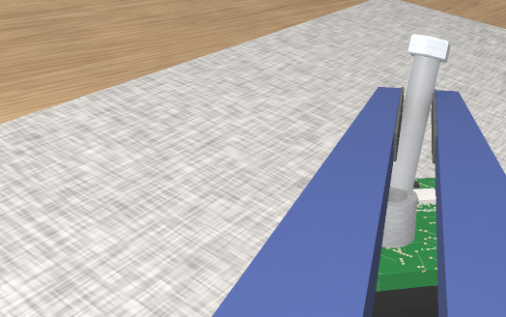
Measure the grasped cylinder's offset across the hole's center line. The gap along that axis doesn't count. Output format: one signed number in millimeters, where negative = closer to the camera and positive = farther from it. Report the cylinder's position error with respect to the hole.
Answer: 3

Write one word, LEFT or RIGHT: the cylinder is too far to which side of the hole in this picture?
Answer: RIGHT

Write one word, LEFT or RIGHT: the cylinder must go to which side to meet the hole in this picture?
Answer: LEFT

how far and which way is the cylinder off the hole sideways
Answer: 2 mm right

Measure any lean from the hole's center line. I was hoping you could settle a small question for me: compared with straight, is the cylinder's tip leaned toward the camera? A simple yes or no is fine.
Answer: Yes

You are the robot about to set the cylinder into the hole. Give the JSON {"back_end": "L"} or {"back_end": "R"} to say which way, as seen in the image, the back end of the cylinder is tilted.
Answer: {"back_end": "R"}

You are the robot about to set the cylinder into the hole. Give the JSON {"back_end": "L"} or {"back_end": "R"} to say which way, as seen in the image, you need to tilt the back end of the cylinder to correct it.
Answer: {"back_end": "L"}

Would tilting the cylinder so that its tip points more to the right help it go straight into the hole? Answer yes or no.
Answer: yes
